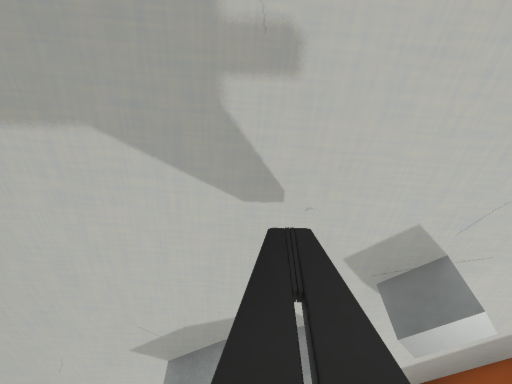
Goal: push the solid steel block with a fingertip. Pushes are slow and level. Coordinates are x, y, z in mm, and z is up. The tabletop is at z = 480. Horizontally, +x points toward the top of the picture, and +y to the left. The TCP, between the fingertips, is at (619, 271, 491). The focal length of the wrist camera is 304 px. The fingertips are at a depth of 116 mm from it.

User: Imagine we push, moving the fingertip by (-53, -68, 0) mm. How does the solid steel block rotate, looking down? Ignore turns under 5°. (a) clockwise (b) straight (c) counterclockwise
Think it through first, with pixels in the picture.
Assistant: The push goes from (288, 232) to (421, 310).
In the picture, it goes mostly right.
The center of mass is at (431, 306). Projected to the push's height, it's at (428, 301).
The push's line passes below the center of mass.
Pushing right, below the center of mass, turns it counterclockwise.
Answer: c

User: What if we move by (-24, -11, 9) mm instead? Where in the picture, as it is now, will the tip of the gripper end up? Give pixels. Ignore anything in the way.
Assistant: (314, 291)
